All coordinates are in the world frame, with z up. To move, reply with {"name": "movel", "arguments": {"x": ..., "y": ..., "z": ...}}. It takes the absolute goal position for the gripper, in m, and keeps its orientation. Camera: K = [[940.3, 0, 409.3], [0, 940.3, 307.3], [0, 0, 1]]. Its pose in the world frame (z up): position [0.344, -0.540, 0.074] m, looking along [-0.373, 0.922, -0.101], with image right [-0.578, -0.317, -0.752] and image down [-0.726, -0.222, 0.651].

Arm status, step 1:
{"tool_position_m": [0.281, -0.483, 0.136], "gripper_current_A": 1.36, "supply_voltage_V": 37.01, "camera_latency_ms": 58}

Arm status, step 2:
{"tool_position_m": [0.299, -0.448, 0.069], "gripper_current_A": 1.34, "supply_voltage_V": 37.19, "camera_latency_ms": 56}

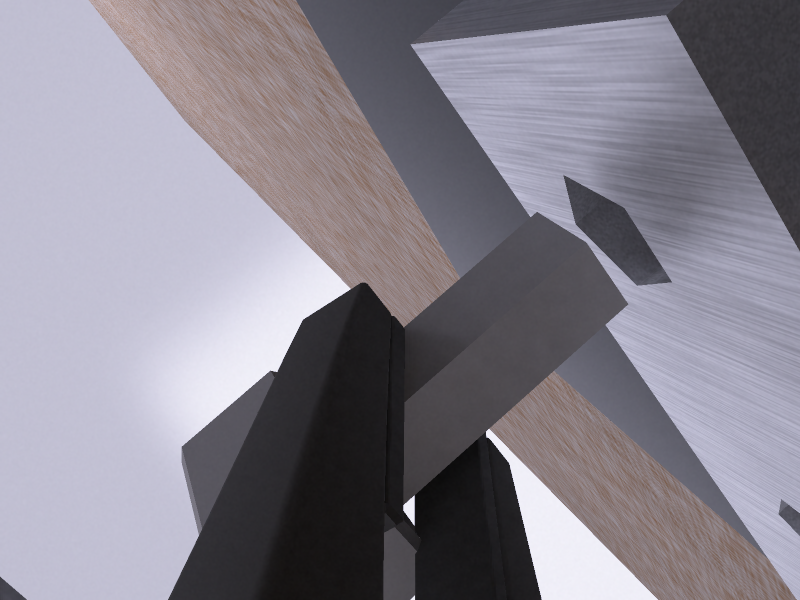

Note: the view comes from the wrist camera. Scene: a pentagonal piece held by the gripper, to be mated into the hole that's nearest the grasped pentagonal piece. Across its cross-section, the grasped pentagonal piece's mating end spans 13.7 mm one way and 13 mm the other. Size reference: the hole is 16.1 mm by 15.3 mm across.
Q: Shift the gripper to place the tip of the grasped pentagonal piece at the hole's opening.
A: {"name": "movel", "arguments": {"x": 0.299, "y": -0.448, "z": 0.064}}
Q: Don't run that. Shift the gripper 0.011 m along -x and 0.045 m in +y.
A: {"name": "movel", "arguments": {"x": 0.288, "y": -0.403, "z": 0.069}}
